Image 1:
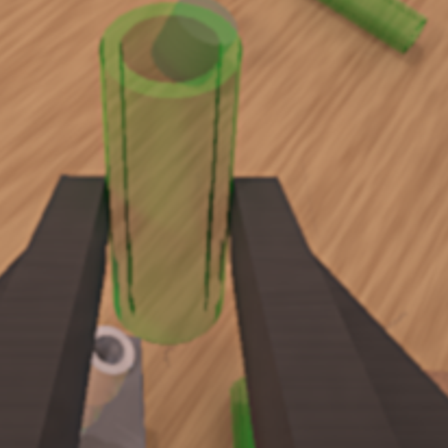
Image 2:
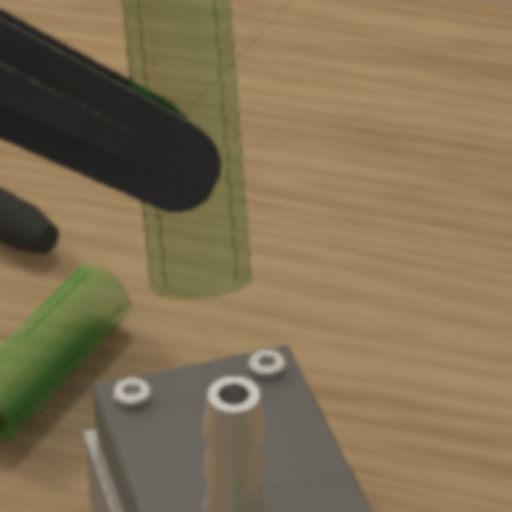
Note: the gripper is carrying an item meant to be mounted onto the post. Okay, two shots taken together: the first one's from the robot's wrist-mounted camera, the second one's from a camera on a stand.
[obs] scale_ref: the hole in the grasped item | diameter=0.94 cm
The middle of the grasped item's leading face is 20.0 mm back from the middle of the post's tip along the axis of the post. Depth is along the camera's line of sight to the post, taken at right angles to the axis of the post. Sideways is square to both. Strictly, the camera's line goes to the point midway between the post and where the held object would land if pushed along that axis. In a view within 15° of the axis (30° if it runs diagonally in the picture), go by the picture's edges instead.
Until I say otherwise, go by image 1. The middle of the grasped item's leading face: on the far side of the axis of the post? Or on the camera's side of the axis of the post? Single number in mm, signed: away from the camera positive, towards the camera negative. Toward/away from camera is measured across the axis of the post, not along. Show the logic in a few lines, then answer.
Image 1: leading end at (168, 298), post at (109, 349)
Image 2: leading end at (201, 284), post at (233, 394)
Let g be the gap along the axis, d the offset away from image 1's camera, and s the offset to the right in image 1
s ≈ 2.0 mm
In image 1 it looks 8.8 mm out along the axis: 0.59 g + 0.81 d - 0.01 s = 8.8
In image 2 it looks 14.1 mm out along the axis: 0.73 g - 0.19 d - 0.65 s = 14.1
Solving: g = 20.1 mm, d = -3.8 mm
=> -3.8
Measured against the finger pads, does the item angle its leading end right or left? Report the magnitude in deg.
0°
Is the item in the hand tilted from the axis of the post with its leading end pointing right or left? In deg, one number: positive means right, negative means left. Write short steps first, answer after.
Leading end at (168, 298)
30 mm back along its center line: (170, 120)
If it were straight, that would be at (288, 142)
The difference has a component of 106.4 px left
At about 10.16 px/mm, that's 106.4 / 10.16 = 10.5 mm
Its tail end leans asin(10.5 / 30) = 20° that way, so its leading end points right
=> 20
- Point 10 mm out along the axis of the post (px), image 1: (137, 311)
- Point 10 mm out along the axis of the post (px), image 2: (233, 338)
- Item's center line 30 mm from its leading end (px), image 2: (180, 48)
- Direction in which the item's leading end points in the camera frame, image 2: [0.08, 0.94, 0.34]
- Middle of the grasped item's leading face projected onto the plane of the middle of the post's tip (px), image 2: (204, 398)
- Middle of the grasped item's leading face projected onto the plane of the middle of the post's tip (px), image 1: (107, 377)
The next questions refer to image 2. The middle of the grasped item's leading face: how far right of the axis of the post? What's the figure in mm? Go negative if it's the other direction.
-4.1
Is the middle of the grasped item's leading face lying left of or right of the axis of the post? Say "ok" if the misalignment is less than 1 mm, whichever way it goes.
Left
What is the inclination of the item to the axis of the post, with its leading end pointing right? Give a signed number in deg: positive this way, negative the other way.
4
